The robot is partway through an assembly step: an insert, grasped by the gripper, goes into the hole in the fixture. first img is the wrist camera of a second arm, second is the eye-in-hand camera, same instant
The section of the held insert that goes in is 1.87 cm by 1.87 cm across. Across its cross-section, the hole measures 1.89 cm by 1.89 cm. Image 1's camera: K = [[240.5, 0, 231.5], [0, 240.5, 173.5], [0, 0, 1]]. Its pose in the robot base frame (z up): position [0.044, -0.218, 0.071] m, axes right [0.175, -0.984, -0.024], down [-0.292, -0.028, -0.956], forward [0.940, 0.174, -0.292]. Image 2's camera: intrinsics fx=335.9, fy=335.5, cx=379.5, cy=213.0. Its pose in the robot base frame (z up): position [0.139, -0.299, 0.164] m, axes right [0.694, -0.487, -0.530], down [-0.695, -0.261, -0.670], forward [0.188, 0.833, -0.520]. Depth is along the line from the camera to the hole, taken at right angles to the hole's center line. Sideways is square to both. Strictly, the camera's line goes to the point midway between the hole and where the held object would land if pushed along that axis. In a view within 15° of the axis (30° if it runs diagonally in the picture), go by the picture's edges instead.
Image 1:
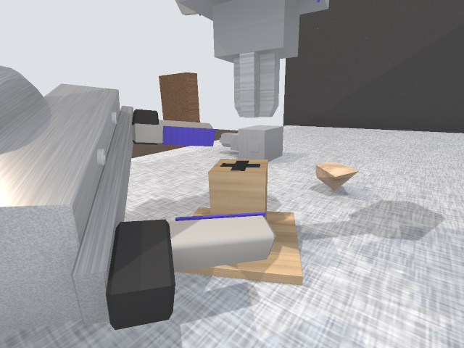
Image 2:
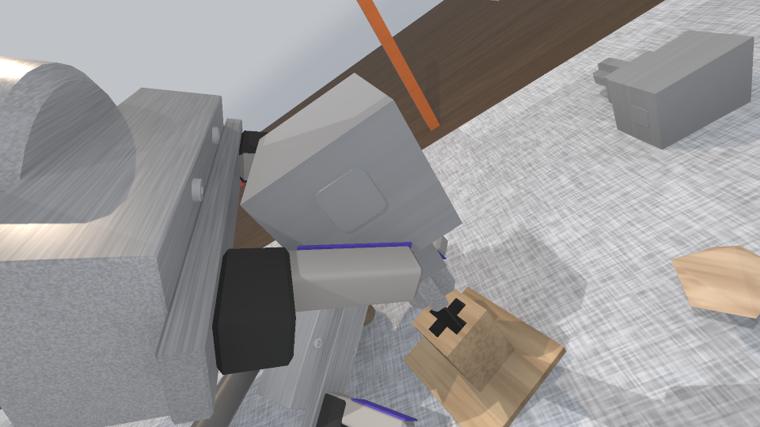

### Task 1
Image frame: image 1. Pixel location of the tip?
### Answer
(256, 117)
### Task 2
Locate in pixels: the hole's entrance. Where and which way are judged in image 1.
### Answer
(240, 165)
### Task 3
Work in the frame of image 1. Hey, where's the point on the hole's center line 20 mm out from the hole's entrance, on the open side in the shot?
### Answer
(239, 123)
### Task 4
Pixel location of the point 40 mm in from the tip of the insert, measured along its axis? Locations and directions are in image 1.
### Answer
(256, 16)
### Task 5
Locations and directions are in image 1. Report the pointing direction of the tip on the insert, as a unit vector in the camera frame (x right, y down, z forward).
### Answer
[0.02, 0.97, 0.26]
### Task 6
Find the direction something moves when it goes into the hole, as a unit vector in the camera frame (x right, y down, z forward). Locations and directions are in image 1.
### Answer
[0.02, 0.96, 0.29]
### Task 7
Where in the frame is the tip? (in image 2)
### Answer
(436, 295)
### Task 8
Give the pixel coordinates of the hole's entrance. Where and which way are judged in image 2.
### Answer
(447, 317)
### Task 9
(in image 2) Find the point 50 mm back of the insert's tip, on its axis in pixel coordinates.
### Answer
(368, 204)
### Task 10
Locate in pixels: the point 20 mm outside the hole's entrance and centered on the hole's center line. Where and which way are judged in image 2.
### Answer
(426, 292)
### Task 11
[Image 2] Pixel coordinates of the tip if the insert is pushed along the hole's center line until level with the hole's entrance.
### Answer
(459, 324)
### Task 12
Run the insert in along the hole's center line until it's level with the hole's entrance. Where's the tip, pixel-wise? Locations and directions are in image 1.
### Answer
(255, 165)
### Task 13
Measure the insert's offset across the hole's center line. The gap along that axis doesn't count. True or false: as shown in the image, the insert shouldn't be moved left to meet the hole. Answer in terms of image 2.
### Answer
False
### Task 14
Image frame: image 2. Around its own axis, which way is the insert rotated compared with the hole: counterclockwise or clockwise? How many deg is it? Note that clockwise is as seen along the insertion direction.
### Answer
Clockwise, 19°
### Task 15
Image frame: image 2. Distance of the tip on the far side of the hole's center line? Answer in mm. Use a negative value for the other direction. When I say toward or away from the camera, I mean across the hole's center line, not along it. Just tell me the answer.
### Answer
-7.0
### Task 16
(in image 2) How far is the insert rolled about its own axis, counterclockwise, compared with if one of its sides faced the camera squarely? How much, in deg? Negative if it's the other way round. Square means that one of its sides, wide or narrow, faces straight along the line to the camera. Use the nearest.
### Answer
-6
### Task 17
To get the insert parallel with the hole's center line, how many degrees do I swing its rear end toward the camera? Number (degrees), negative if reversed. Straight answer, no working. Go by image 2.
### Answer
0
